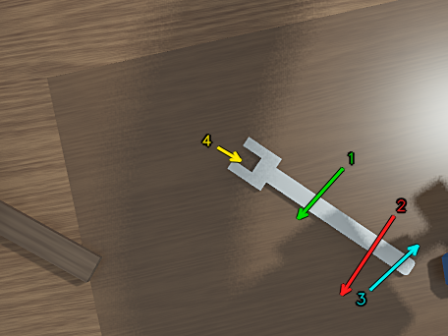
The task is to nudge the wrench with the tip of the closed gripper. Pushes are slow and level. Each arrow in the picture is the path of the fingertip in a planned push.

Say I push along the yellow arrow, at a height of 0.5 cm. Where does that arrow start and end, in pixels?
From (218, 148) to (239, 160)

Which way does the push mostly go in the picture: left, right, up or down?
right

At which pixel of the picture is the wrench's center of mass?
(316, 205)

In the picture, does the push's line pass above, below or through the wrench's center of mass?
Through it

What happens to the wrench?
It slides along with almost no turn.
